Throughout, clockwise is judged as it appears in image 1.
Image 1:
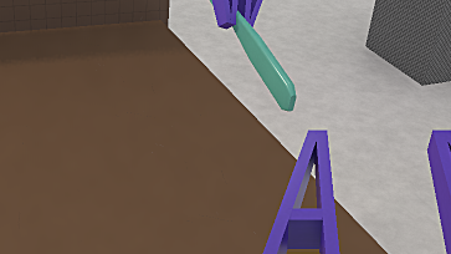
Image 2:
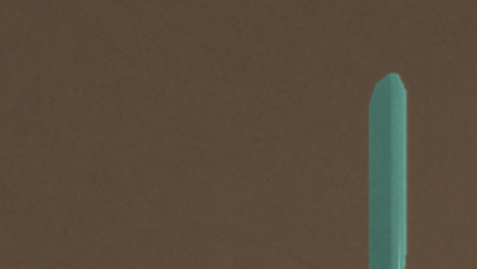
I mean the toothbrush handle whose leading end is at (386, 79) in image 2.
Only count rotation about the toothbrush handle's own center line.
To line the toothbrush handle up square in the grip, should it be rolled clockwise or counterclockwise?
Clockwise

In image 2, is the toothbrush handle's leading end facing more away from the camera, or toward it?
Away

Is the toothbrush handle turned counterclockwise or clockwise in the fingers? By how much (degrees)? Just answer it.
Counterclockwise, 18 deg
